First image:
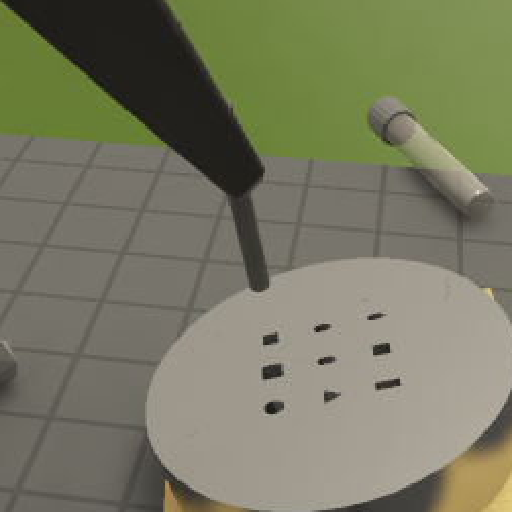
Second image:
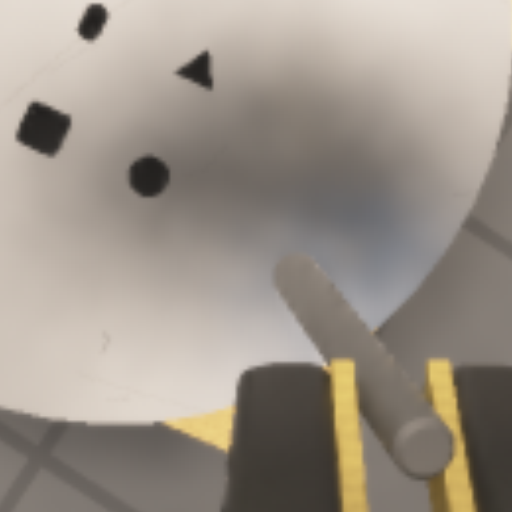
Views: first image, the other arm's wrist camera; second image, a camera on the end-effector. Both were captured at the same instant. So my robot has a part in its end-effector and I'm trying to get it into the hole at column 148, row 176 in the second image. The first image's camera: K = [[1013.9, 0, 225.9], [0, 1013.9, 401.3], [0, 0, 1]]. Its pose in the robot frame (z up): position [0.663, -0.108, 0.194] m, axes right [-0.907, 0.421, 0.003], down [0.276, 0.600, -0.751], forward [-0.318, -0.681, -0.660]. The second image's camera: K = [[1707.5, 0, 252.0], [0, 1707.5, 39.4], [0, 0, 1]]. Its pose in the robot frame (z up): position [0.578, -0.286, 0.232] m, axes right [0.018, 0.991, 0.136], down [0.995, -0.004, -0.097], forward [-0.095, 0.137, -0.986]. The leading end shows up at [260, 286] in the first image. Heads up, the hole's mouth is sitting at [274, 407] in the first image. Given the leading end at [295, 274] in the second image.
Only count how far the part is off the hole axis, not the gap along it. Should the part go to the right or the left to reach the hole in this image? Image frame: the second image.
The left
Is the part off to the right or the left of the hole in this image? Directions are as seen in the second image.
The right
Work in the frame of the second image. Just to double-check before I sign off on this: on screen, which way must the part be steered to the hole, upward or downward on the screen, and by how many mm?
Downward, 1.0 mm
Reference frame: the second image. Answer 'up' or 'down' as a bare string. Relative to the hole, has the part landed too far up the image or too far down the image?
up
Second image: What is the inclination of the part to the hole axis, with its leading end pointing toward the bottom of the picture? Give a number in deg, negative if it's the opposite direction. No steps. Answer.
0
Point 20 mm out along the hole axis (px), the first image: [253, 344]
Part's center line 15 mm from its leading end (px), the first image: [247, 229]
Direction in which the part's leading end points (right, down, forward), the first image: [0.19, 0.64, 0.75]
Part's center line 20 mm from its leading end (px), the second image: [345, 343]
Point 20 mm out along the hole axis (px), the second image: [141, 219]
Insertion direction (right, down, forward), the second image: [-0.02, -0.15, 0.99]
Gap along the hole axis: 44.6 mm
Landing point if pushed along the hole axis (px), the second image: [277, 167]
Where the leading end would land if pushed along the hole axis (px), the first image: [306, 438]
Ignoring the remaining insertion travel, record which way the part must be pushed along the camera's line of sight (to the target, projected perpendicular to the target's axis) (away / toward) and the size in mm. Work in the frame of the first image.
Away, 14.3 mm
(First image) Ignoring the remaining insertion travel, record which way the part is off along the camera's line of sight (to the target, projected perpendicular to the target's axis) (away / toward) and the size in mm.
Toward, 14.3 mm
